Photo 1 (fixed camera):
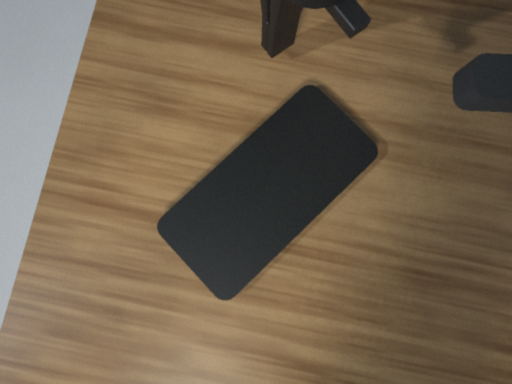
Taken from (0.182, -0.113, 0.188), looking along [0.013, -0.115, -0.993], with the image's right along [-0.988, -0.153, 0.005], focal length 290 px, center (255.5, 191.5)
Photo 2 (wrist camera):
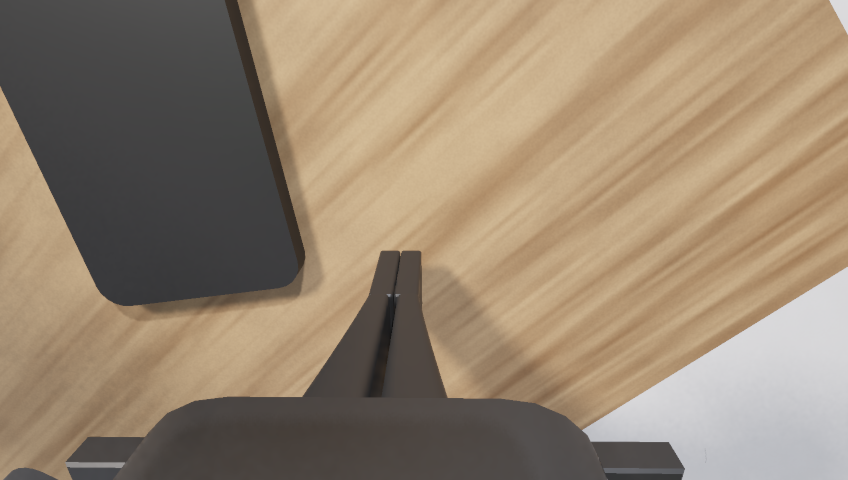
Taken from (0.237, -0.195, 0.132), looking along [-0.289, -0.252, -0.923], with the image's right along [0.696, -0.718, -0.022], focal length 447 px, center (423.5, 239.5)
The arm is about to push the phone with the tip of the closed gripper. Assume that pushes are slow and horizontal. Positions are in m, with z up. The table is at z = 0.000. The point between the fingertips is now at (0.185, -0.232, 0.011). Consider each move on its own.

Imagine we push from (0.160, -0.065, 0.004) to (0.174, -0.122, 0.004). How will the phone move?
It slides, and turns clockwise by about 10° (seen from above).

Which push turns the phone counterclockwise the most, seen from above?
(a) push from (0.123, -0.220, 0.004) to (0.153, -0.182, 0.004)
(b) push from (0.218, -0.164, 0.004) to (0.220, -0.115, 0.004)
(b)

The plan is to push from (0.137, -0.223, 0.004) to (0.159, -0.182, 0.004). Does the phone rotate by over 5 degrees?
No.

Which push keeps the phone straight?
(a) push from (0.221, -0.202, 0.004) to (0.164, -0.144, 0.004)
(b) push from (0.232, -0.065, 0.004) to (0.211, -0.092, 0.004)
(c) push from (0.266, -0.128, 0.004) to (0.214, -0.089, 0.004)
(b)

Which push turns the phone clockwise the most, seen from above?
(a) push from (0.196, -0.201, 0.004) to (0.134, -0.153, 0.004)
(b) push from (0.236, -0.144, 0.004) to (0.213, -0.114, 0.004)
(a)
